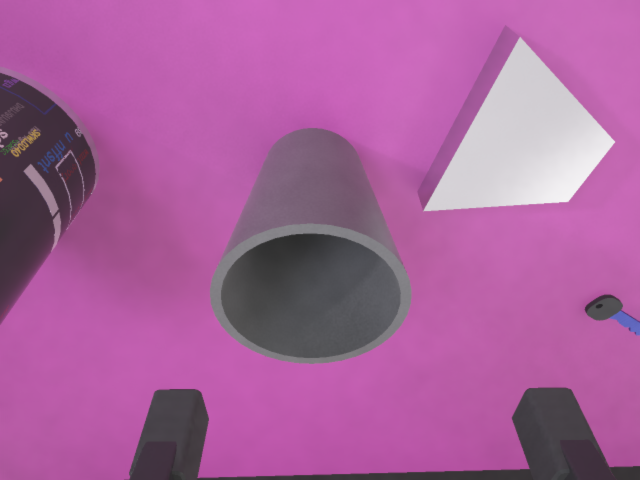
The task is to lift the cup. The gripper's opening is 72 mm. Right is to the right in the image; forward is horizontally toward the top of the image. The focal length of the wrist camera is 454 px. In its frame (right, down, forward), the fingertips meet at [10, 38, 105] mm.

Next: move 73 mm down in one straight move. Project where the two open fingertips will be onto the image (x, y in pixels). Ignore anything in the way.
[244, 217] and [447, 217]

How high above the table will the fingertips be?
55 mm

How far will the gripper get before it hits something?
About 46 mm
